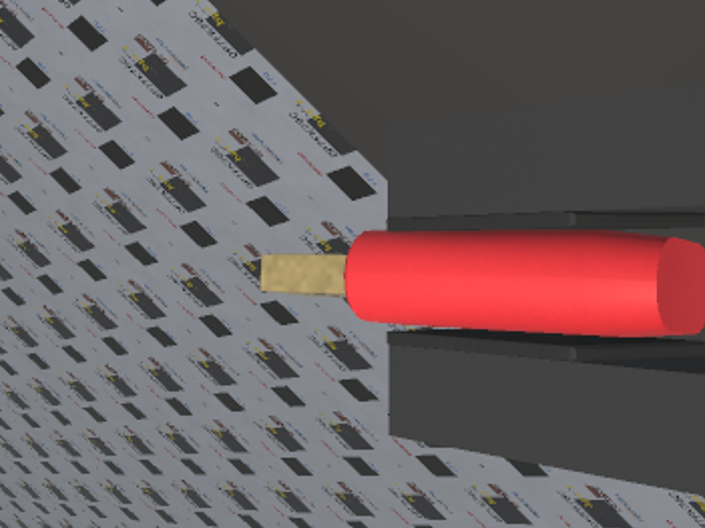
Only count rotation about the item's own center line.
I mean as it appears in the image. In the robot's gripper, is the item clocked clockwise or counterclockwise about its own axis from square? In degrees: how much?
clockwise, 5°
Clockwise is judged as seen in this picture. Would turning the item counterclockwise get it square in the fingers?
yes
